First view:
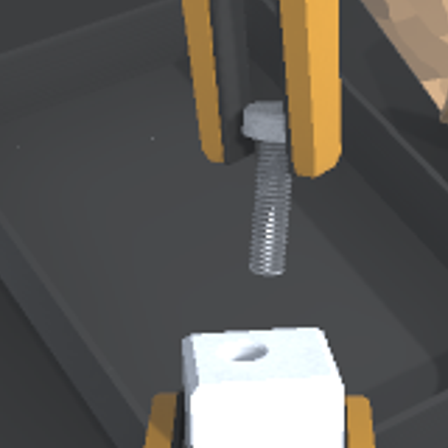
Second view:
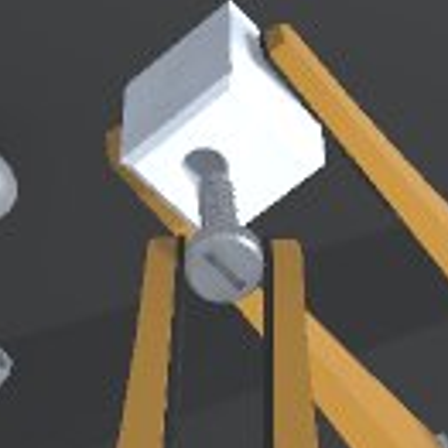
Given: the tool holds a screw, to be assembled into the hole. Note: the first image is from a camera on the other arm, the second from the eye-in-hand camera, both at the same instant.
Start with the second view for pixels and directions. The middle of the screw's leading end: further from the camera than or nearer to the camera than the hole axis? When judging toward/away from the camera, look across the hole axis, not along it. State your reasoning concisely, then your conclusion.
The second view: tip at [215, 188], hole at [203, 169]
The first view: tip at [266, 270], hole at [242, 351]
Let g be the gap along the axis, d the offset away from the second view's camera, and s the offset to the right in the second view
s ≈ 1.6 mm
In the second view it looks 2.4 mm out along the axis: 0.51 g + 0.86 d - 0.01 s = 2.4
In the first view it looks 11.2 mm out along the axis: 0.91 g - 0.33 d - 0.25 s = 11.2
Solving: g = 11.3 mm, d = -3.9 mm
Final answer: Nearer
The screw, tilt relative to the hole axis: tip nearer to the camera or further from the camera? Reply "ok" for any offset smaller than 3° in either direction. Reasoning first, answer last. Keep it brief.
If it were straight, the screw would be seen about 31° from end-on
It's seen about 26° from end-on
Its tail end leans 31 - 26 = 5° nearer to the camera, so its tip points further from the camera
Final answer: Further
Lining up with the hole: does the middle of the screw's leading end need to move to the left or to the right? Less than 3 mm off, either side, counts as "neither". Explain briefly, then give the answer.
Tip at [215, 188], hole at [203, 169]
Gap along the axis ≈ 11.3 mm
Pushed straight in, it lands at [214, 145]
Its miss has a component of 11.6 px to the right
Scale that way ≈ 7.25 px/mm
Offset = 11.6 / 7.25 = 1.6 mm
Final answer: neither
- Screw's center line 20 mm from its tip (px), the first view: [278, 127]
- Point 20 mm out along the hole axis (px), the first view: [239, 216]
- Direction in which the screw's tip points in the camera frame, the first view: [-0.08, 0.91, 0.42]
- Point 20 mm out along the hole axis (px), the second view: [203, 249]
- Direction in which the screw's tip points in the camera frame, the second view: [-0.06, -0.46, 0.88]
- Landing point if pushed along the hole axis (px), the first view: [267, 344]
